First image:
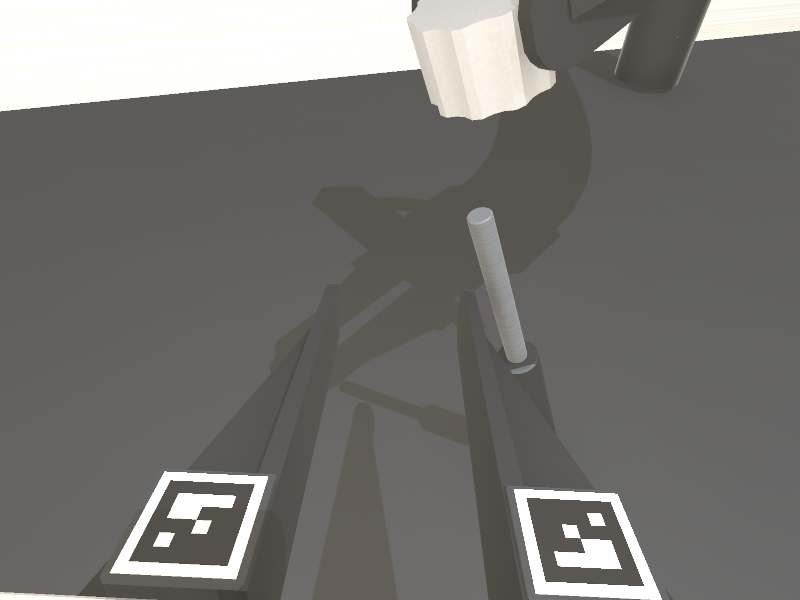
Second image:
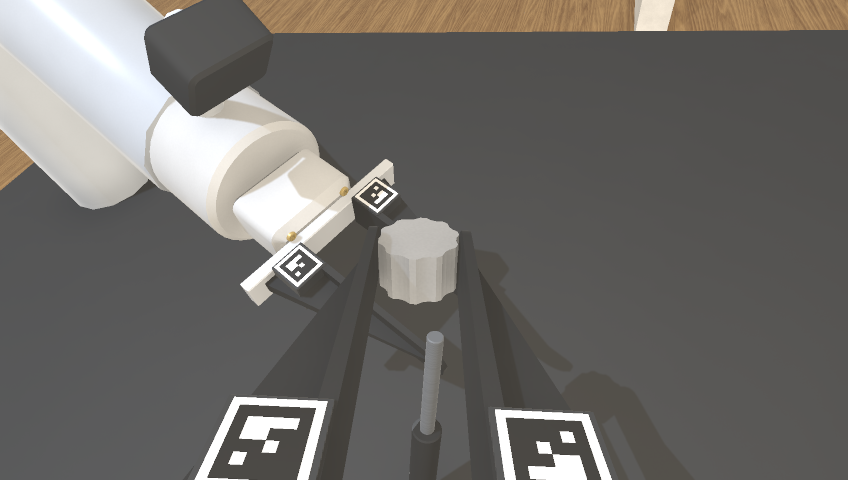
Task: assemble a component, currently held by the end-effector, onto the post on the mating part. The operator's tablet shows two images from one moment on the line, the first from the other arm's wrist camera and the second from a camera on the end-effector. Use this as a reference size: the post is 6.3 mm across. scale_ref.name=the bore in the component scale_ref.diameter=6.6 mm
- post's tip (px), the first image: [479, 214]
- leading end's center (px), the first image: [493, 82]
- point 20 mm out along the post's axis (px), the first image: [458, 138]
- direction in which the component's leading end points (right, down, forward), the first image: [0.32, 0.63, 0.71]
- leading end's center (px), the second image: [418, 279]
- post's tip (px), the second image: [435, 336]
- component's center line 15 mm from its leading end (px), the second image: [418, 238]
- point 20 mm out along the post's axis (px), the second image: [439, 293]
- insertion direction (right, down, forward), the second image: [-0.05, 0.84, 0.55]
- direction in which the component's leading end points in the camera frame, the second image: [0.00, 0.86, 0.51]
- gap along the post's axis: 30 mm
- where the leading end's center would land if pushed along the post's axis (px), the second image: [414, 347]
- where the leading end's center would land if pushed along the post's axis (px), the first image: [518, 209]
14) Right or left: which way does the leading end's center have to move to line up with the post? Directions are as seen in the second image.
right
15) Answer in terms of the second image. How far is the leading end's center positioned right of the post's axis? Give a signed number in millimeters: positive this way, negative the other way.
-7
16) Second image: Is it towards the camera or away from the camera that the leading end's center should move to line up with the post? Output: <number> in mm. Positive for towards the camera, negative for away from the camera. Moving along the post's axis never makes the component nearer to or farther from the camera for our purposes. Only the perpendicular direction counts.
-6
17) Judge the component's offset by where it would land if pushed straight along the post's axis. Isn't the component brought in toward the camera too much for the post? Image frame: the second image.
Yes
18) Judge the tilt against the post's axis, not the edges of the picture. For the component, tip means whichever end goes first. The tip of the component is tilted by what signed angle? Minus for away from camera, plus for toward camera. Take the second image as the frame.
+2.2°
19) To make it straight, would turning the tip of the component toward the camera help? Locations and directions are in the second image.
No
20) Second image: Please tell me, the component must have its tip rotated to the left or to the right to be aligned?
To the left.
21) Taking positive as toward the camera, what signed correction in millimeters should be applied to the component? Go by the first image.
-2 mm
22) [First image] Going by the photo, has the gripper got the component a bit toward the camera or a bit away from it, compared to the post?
A bit toward the camera, 2 mm.
